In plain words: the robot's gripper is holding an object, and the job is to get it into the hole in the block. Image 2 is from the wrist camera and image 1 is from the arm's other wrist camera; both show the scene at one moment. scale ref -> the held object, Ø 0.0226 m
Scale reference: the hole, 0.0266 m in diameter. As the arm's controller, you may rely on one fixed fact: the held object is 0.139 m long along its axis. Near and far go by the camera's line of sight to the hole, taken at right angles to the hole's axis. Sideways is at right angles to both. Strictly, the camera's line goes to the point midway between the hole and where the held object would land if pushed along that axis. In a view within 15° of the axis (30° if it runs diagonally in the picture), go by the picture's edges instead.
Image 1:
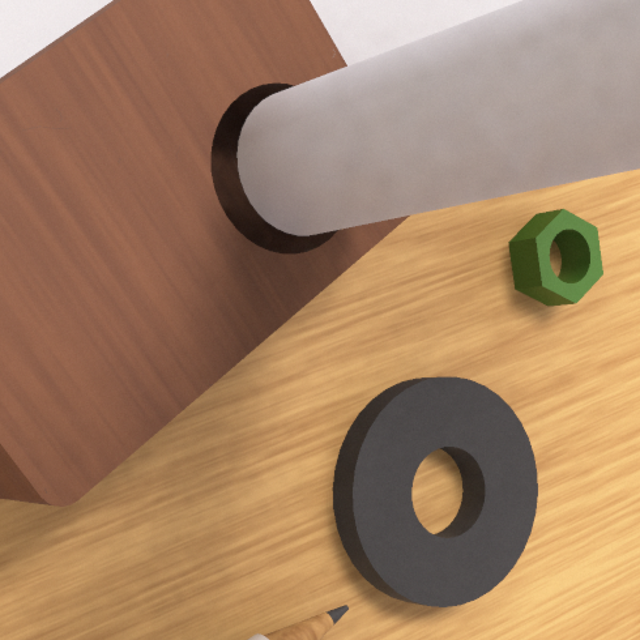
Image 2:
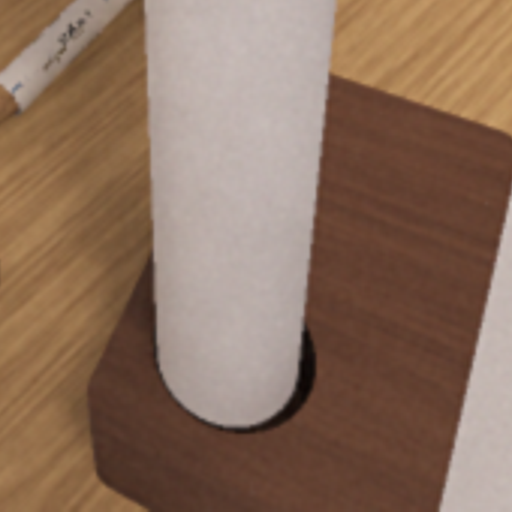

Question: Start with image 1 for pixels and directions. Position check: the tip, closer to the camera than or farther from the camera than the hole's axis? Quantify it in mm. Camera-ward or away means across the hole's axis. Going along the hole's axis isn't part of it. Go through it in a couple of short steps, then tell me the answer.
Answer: Image 1: tip at x=300, y=163, hole at x=285, y=169
Image 2: tip at x=226, y=355, hole at x=233, y=349
Let g be the gap along the axis, d the offset away from image 1's camera, and s the offset downward in image 1
s ≈ -0.2 mm
In image 1 it looks 2.5 mm out along the axis: 0.53 g + 0.85 d = 2.5
In image 2 it looks -0.9 mm out along the axis: 0.47 g - 0.71 d + 0.52 s = -0.9
Solving: g = 1.4 mm, d = 2.1 mm
Answer: farther, 2.1 mm

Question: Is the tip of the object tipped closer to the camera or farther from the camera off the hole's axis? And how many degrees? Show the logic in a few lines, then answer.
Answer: If it were straight, the object would be seen about 33° from end-on
It's seen about 32° from end-on
Its rear end leans 33 - 32 = 1° closer to the camera, so its tip points farther from the camera
Answer: farther, 1°

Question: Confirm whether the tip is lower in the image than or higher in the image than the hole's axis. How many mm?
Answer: higher, 0.2 mm
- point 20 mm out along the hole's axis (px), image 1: x=355, y=148
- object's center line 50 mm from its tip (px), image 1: x=502, y=105
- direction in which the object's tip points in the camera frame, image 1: [-0.52, -0.05, 0.85]
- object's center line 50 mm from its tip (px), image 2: x=232, y=167
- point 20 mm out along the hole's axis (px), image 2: x=236, y=283
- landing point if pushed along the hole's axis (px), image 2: x=226, y=359
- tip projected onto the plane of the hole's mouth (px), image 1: x=295, y=164

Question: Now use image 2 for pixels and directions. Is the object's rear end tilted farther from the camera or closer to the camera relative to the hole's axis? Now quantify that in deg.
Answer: 0°
